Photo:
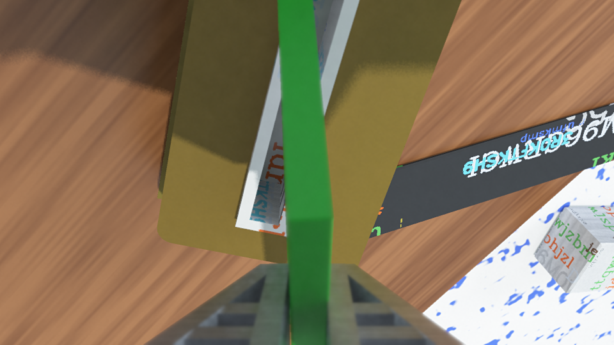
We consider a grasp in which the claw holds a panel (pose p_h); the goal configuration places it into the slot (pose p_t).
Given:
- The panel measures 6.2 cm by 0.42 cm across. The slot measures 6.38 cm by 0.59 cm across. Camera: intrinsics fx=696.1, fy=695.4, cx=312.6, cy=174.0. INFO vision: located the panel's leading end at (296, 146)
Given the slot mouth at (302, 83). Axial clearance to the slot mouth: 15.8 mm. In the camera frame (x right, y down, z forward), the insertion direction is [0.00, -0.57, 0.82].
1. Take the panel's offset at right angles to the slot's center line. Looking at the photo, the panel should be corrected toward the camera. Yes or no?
Yes

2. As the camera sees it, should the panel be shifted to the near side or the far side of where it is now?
the near side

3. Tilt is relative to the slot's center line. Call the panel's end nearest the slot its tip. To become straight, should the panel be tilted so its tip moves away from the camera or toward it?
It should be tilted so its tip moves away from the camera.

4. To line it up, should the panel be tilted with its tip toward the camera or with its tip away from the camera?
Tilt it 17° with its tip away from the camera.

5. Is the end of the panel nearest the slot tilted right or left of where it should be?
left

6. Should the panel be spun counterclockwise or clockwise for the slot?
Clockwise

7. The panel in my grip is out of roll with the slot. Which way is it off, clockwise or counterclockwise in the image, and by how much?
Counterclockwise, by 14°.

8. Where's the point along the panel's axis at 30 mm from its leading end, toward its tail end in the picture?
(306, 320)

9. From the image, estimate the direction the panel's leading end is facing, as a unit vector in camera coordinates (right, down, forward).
[-0.06, -0.78, 0.62]

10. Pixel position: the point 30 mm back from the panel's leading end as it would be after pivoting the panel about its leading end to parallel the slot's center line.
(291, 278)

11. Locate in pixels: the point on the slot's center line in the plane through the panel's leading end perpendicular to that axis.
(301, 130)
